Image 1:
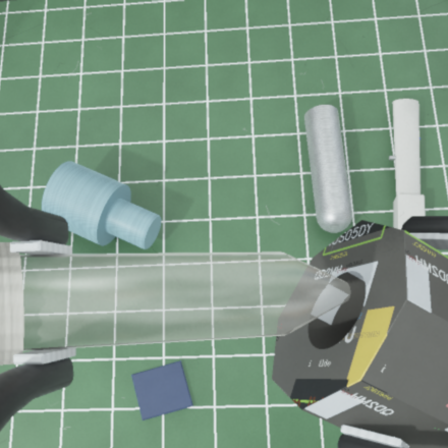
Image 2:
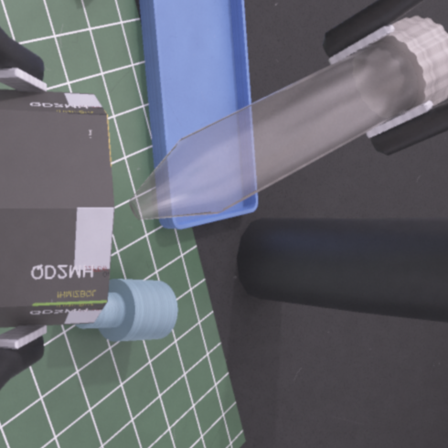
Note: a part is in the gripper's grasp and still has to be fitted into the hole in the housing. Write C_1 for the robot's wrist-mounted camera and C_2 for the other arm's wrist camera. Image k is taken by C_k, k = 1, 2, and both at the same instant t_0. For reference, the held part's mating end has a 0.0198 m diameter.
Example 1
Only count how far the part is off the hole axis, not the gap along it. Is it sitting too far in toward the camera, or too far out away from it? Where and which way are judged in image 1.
Too far in toward the camera
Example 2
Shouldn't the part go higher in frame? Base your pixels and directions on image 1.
No
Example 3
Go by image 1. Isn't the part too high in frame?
Yes
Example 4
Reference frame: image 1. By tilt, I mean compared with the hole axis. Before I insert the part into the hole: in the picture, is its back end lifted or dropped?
Dropped
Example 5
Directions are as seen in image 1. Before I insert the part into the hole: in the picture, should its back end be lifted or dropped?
Lifted
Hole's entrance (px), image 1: (335, 309)
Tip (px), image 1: (344, 291)
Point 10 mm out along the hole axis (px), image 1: (306, 293)
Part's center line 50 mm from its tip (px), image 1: (150, 298)
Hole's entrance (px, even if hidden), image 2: (95, 208)
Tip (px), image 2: (134, 210)
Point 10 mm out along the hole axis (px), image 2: (134, 208)
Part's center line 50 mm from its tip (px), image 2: (304, 121)
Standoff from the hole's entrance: 7 mm
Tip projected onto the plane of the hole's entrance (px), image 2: (103, 210)
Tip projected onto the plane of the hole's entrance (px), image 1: (366, 303)
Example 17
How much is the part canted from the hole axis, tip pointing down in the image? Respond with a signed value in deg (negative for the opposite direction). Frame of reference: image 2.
26.5
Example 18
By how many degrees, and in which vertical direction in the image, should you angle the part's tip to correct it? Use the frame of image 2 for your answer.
26.5° up
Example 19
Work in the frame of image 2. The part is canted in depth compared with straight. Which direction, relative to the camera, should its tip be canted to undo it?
Away from the camera
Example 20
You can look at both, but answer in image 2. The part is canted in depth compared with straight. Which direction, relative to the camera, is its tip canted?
Toward the camera
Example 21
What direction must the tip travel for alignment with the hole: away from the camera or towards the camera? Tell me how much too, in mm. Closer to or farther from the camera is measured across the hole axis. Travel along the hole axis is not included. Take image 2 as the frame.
Away, 13 mm
